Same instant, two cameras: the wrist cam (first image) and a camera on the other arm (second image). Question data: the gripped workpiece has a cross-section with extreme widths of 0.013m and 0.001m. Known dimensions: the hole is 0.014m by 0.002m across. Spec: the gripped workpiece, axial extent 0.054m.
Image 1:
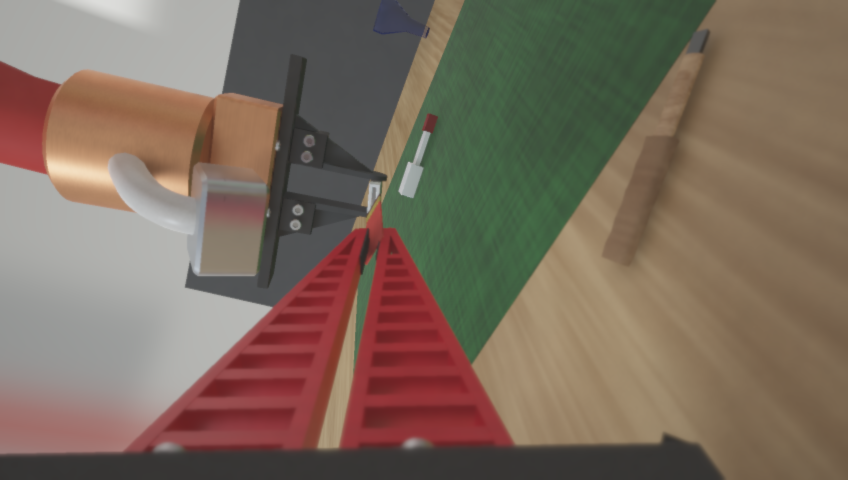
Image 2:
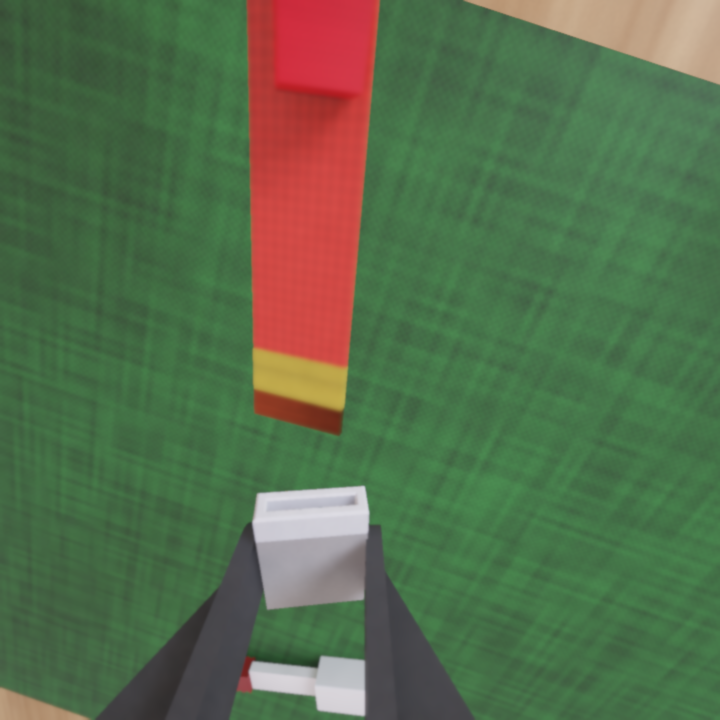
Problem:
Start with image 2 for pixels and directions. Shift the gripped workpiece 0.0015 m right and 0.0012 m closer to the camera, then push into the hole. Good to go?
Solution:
No. Tilt the gripped workpiece's back end 5 deg left and 5 deg closer to the camera, pivoting on its tip. Twist it 25 deg counterclockwise, as seen from its back end. Then make that move, and guide it straight in.
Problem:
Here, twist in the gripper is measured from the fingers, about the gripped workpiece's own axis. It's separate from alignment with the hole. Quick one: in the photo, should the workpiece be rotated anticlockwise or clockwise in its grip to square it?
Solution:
It should be rotated anticlockwise in its grip.
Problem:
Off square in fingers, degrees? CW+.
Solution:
+32°
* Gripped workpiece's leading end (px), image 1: (373, 205)
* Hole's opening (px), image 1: (373, 200)
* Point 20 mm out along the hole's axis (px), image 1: (370, 210)
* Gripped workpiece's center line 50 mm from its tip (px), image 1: (374, 247)
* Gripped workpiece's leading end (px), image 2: (297, 422)
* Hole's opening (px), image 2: (311, 501)
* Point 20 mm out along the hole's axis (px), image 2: (306, 396)
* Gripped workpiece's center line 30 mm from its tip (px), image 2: (304, 187)
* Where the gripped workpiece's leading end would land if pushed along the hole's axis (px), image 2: (302, 496)
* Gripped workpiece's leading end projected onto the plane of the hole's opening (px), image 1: (375, 197)
